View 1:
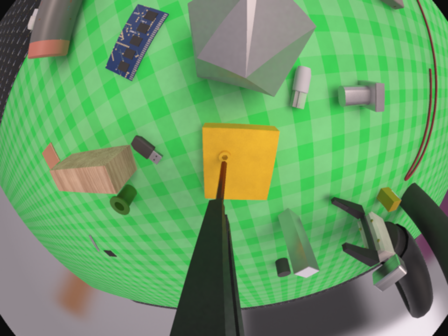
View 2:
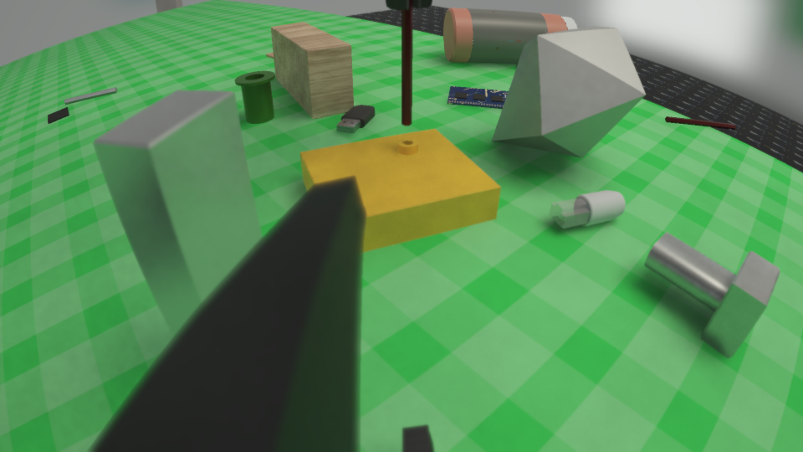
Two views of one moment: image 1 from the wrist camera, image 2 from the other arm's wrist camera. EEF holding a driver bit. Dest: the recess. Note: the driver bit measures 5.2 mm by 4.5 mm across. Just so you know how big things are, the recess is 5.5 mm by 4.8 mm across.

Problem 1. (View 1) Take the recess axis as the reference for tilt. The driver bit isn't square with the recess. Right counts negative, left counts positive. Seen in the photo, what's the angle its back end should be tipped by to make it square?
-2°
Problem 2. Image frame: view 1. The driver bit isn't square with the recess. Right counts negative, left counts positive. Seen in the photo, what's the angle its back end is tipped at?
2°
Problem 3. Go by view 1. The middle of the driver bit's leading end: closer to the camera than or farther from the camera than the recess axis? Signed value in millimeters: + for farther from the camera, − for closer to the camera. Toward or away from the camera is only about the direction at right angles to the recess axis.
0.5
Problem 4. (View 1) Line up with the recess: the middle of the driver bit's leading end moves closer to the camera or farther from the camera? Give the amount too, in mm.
0.5 mm closer
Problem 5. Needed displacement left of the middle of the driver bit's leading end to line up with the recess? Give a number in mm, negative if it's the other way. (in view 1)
-0.5
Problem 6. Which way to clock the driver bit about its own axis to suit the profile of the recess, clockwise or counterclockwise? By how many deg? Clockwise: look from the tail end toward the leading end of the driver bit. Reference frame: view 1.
Can't tell exactly from this view: probably between 31 degrees clockwise and 8 degrees counterclockwise. A closer look or another angle would help.
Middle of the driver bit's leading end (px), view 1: (224, 163)
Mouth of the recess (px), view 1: (224, 157)
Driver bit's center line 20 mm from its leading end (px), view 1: (222, 176)
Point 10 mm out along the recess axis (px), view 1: (224, 163)
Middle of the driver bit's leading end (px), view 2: (406, 124)
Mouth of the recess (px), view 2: (407, 142)
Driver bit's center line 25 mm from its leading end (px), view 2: (406, 75)
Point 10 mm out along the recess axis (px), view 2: (408, 123)
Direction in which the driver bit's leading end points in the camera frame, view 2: [0.00, 0.82, 0.57]
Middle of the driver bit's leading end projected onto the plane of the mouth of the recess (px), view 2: (406, 142)
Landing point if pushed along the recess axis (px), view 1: (224, 158)
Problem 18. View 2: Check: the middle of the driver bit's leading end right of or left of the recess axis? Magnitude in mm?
0.7 mm left
